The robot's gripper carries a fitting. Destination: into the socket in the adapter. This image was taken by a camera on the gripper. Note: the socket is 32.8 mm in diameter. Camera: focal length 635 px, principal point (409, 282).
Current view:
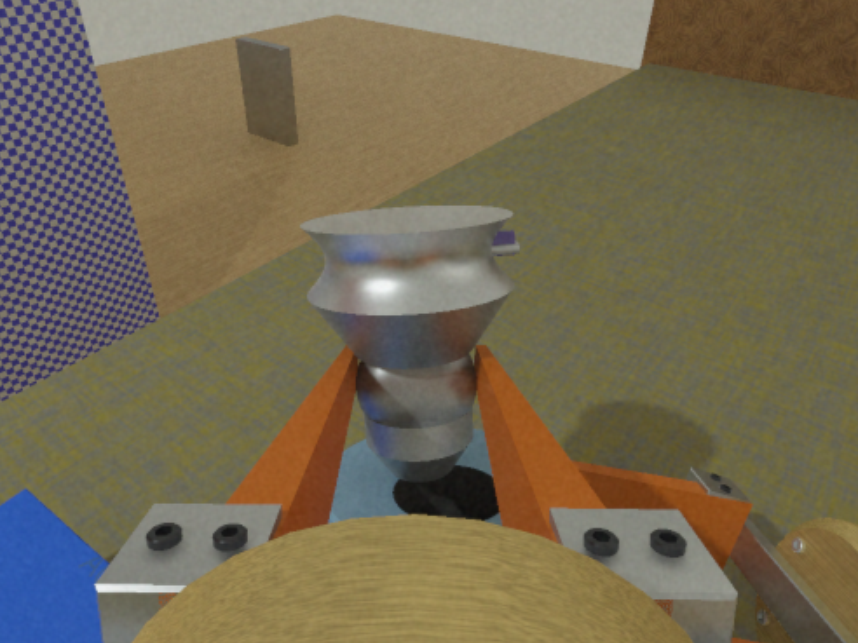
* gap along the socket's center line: 3 mm
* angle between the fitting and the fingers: 89 degrees
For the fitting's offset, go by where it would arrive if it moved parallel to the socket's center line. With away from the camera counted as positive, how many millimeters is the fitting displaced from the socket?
9 mm
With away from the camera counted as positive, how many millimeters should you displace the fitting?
-9 mm
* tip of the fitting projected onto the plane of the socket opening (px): (421, 475)
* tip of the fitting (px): (421, 465)
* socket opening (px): (449, 492)
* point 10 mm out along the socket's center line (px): (450, 460)
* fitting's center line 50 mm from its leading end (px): (411, 304)
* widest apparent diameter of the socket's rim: 114 px
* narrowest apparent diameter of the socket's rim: 61 px
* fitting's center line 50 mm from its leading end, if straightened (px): (423, 303)
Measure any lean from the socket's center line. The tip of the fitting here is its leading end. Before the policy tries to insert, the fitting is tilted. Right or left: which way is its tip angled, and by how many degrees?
Right, 4 degrees
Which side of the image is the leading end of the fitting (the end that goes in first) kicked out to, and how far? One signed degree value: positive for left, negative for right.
-4°
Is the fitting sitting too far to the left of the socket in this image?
Yes
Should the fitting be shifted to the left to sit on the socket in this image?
No
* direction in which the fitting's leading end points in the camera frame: [0.06, 0.97, 0.22]
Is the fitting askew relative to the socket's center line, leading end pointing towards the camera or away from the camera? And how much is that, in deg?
away, 1 degree
